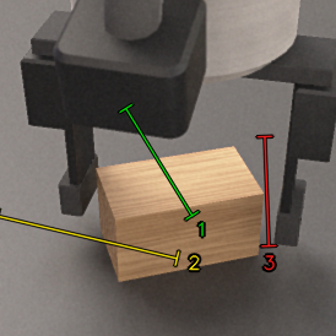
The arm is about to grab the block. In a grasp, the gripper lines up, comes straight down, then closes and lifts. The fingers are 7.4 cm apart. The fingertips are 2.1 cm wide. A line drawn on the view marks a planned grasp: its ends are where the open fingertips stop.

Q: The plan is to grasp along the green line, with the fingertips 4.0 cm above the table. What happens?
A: The fingers miss it, and close on air.
